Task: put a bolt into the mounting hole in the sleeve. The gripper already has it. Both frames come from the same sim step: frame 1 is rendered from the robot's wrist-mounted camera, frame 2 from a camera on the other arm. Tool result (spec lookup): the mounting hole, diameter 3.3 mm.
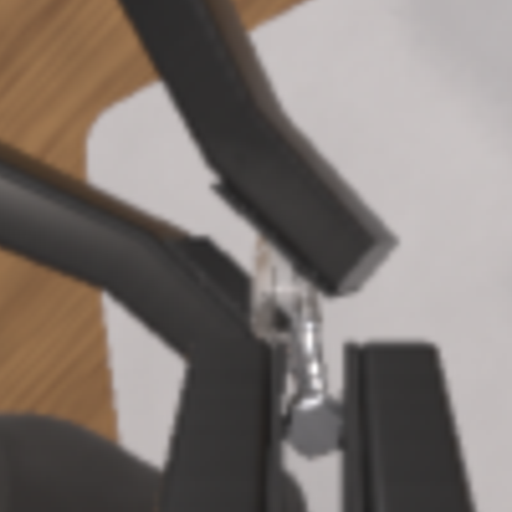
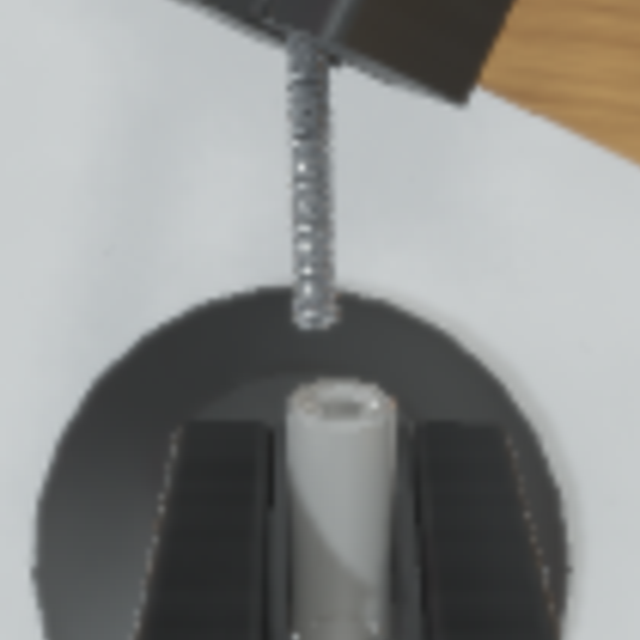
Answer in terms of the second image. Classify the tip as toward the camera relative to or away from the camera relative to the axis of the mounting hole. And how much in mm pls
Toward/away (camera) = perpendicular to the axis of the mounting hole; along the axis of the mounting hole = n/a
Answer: away, 1 mm
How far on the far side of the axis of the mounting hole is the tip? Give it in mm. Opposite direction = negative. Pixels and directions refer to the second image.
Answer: 1
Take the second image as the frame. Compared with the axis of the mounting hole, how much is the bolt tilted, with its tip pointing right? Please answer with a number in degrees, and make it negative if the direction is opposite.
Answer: 1
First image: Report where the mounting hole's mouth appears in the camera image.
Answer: [286, 320]
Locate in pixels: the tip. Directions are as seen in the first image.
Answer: [303, 329]
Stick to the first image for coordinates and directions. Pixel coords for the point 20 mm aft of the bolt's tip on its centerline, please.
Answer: [312, 407]
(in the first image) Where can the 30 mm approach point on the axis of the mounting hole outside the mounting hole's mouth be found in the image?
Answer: [293, 448]
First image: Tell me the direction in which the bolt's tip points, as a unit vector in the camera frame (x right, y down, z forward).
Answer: [0.00, -0.04, 1.00]
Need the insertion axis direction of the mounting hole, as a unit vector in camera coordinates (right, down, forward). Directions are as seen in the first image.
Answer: [0.00, -0.07, 1.00]
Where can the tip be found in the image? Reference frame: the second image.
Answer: [315, 319]
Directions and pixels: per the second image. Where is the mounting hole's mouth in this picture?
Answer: [342, 399]
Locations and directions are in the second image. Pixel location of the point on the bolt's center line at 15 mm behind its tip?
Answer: [309, 102]
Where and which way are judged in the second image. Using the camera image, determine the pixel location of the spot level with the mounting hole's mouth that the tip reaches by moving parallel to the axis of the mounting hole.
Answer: [315, 395]
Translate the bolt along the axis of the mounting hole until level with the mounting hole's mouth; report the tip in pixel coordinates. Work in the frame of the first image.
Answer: [302, 311]
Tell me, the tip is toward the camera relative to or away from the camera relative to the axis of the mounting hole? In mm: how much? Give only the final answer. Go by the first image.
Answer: toward, 1 mm
